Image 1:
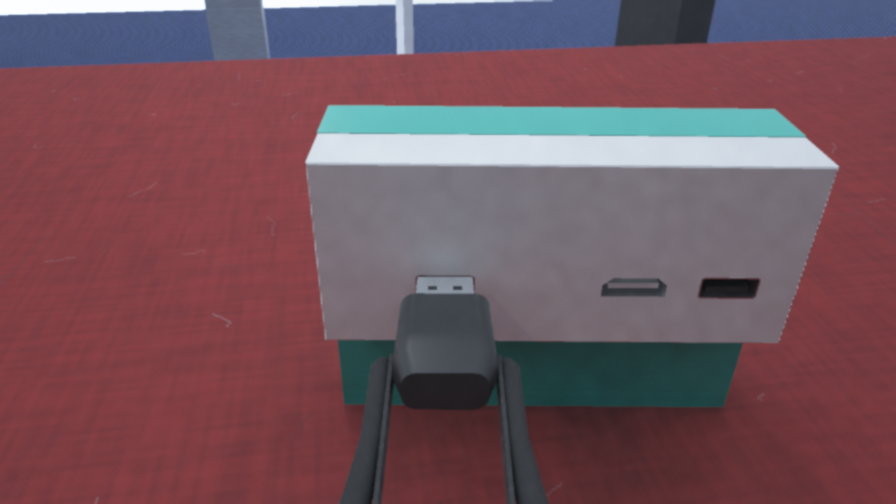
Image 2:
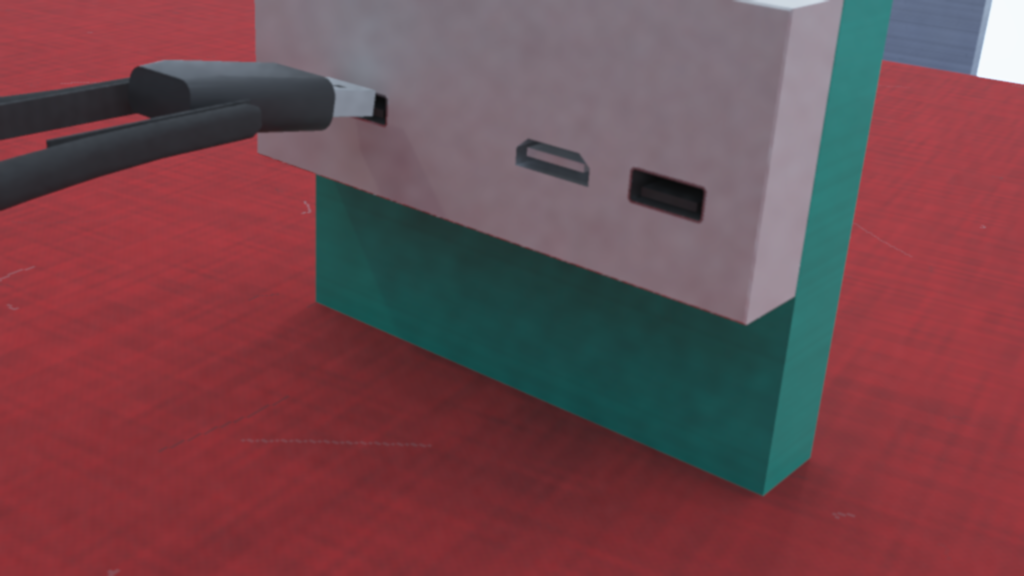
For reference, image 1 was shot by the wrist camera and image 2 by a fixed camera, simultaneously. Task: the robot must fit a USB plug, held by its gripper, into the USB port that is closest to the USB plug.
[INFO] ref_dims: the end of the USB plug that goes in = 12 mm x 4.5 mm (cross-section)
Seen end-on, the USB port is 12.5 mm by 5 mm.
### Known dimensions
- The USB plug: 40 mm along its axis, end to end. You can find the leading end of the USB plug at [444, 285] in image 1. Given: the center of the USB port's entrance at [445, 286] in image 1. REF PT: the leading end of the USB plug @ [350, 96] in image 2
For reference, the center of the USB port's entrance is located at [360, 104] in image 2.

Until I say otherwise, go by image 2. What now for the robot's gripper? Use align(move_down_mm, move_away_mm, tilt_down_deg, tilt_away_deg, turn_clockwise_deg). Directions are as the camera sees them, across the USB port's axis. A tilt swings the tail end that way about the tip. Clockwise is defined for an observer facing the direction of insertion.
align(1.8, 0.6, 8, 4, 0)

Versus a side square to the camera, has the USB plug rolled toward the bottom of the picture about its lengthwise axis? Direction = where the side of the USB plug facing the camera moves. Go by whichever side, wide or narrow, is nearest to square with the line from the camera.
yes
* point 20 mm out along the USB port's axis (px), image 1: [444, 343]
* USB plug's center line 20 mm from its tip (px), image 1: [445, 331]
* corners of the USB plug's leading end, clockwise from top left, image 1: [417, 276], [472, 276], [472, 295], [417, 295]
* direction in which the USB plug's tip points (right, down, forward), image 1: [-0.01, -0.39, 0.92]
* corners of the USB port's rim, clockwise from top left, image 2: [336, 83], [386, 97], [386, 125], [335, 110]
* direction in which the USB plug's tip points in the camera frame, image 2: [0.61, -0.12, 0.79]
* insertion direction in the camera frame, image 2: [0.63, -0.27, 0.73]
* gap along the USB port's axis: 2.6 mm
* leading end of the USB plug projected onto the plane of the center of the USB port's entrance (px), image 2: [360, 93]
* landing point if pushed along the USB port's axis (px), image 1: [445, 279]
